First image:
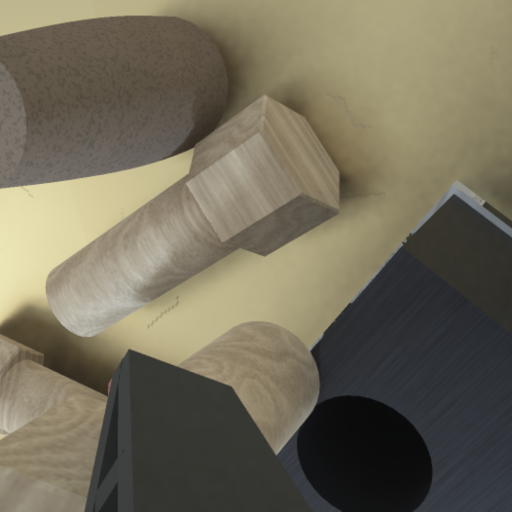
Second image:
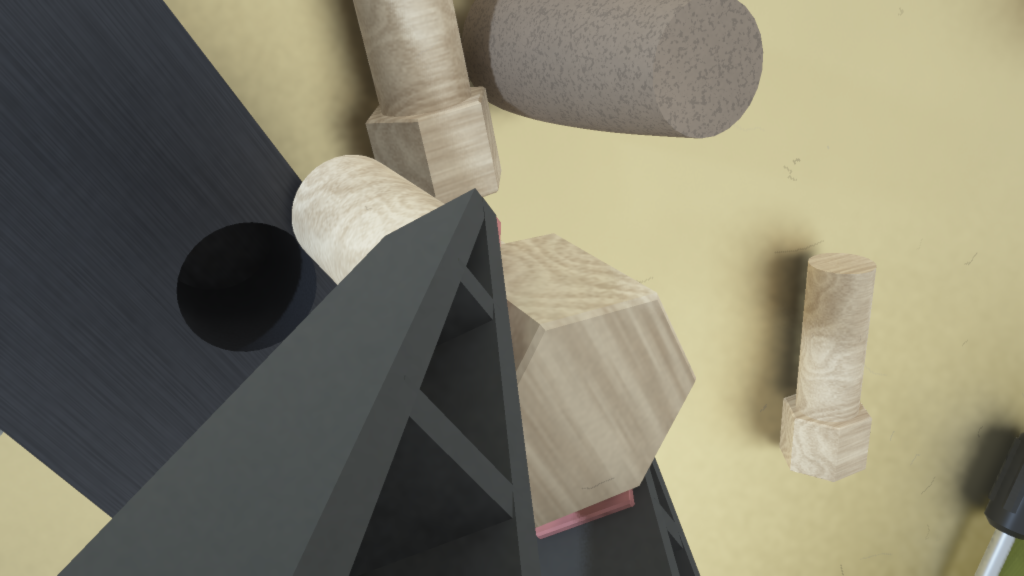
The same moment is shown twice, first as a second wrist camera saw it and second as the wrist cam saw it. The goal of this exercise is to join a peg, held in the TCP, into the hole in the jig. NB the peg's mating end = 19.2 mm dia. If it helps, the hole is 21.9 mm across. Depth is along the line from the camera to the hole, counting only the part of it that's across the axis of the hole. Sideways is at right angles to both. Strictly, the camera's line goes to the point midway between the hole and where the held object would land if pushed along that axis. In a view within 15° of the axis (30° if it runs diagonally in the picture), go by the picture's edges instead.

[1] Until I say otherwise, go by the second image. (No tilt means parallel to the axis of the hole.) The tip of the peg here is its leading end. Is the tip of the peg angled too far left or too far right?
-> Too far left
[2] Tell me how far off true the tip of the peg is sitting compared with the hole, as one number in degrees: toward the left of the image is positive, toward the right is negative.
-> 4°
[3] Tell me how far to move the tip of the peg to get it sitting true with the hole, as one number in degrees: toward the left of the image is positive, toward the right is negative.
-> -4°
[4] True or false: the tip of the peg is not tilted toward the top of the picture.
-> False
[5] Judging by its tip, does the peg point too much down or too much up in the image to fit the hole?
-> up
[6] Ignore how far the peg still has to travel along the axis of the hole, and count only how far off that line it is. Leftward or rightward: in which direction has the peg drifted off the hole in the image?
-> Rightward
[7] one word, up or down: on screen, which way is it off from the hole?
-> up
